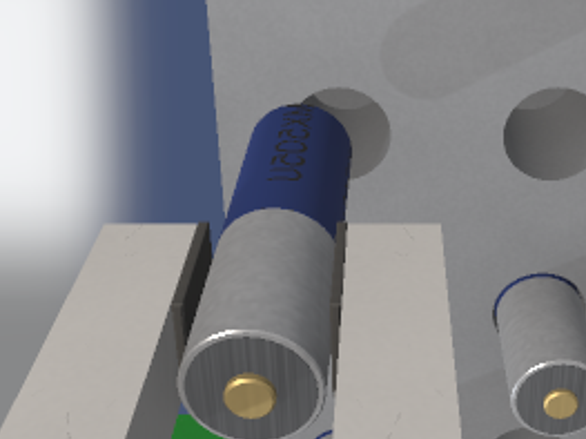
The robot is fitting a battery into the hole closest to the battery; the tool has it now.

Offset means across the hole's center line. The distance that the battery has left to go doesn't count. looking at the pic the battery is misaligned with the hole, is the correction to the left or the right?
to the right
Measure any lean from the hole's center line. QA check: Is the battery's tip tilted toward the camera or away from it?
The tip is tilted 2° toward the camera.
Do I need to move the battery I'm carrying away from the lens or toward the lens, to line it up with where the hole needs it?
I need to move it away from the lens.
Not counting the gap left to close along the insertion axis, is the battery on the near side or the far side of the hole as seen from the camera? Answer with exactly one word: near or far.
near
